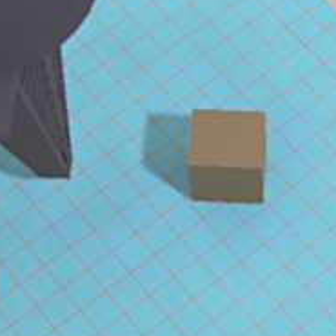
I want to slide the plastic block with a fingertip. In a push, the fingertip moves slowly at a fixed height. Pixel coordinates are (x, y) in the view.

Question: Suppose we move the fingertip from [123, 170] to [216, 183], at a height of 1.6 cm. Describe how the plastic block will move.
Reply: It slides, and turns counterclockwise by about 25° (seen from above).

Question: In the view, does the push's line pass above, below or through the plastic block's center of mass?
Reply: Below it

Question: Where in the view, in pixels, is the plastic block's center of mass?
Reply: [228, 157]
